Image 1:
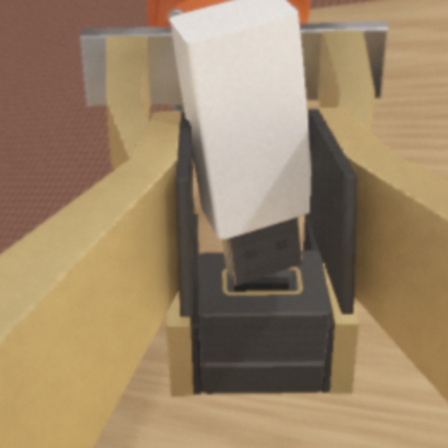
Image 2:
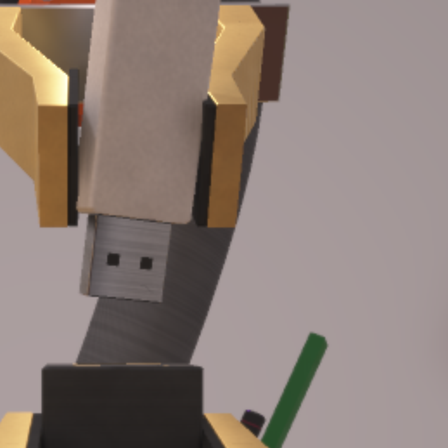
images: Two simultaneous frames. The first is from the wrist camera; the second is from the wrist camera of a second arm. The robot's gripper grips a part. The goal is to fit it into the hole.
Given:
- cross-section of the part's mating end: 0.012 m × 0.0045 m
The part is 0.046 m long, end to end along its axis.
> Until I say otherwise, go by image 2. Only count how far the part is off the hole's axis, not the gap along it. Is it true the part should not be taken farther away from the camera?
Yes
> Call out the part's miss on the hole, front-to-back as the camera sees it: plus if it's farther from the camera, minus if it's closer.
+6.0 mm
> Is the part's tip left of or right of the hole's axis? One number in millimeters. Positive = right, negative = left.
-0.1
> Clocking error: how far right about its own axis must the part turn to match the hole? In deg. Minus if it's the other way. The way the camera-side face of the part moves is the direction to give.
-17.5
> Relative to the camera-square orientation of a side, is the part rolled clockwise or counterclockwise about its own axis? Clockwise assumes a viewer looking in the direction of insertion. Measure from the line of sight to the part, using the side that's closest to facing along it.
Counterclockwise
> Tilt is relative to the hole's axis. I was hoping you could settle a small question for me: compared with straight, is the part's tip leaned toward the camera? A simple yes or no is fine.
No
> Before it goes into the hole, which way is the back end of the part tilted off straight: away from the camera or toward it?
The back end is tilted 5.2° toward the camera.
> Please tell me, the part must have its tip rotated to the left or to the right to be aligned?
To the right.
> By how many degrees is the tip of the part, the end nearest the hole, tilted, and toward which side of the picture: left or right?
6.7° to the left
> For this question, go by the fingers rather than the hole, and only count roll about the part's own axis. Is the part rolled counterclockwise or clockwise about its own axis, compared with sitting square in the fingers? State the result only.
Counterclockwise
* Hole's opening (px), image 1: (262, 280)
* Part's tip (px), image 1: (264, 267)
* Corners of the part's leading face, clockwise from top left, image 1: (226, 269), (293, 248), (303, 265), (235, 287)
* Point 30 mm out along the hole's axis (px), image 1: (266, 150)
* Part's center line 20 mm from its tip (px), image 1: (252, 169)
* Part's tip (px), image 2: (119, 298)
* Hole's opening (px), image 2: (120, 365)
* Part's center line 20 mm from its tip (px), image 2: (137, 162)
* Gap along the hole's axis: 9.9 mm
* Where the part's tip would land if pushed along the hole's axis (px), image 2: (119, 363)
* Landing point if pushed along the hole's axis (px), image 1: (263, 307)
